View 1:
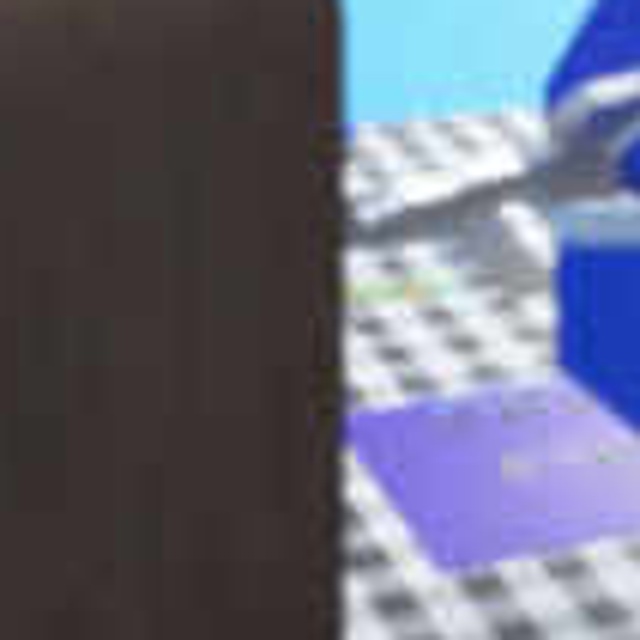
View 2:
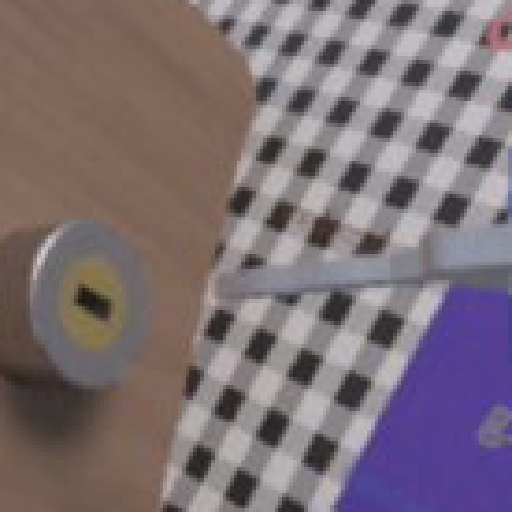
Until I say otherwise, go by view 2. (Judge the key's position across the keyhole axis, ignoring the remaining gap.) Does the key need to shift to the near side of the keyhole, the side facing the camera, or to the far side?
far
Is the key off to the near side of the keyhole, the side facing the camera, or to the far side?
near
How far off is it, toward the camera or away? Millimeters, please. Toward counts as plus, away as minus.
+1.1 mm
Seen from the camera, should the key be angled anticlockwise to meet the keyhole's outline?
No
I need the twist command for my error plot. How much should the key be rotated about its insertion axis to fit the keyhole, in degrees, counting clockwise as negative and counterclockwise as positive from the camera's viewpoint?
-19°
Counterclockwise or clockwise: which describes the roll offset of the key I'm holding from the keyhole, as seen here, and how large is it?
Counterclockwise, 19°.
